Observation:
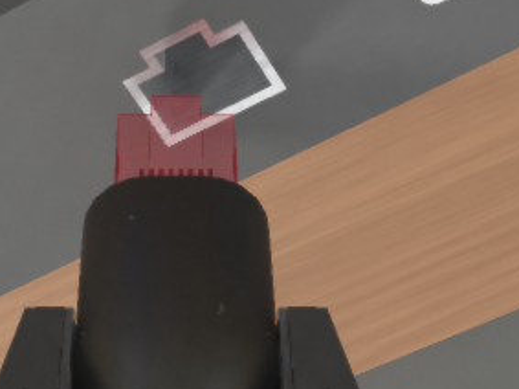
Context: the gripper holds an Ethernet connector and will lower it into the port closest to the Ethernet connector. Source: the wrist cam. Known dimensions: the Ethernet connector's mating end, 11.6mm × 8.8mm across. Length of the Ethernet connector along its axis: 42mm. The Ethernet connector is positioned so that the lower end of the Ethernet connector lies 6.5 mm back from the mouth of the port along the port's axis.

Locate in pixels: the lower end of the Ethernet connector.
(176, 139)
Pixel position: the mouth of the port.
(204, 85)
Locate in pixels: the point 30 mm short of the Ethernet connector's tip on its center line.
(176, 338)
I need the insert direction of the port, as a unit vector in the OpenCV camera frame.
[0.01, -0.53, 0.84]
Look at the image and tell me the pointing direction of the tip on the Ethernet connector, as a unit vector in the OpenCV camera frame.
[0.00, -0.57, 0.82]
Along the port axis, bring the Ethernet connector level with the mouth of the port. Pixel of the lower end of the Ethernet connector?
(176, 106)
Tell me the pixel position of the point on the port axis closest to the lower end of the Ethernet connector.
(204, 117)
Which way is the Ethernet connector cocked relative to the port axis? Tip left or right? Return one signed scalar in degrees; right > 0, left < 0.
-1
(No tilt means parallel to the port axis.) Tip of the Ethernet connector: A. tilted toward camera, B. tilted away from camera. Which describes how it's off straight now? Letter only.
A
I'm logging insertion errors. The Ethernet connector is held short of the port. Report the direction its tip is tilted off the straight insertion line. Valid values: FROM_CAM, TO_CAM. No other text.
TO_CAM
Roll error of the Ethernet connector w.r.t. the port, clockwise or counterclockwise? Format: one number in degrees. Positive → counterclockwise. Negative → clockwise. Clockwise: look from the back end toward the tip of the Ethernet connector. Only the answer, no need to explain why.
-31
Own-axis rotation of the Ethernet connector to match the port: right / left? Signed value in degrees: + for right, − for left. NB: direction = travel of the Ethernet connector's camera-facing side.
-31
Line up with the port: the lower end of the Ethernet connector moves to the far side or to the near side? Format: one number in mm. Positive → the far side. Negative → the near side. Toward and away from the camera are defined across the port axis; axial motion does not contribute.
-2.6
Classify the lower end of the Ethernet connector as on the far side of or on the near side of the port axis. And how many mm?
far side, 2.6 mm
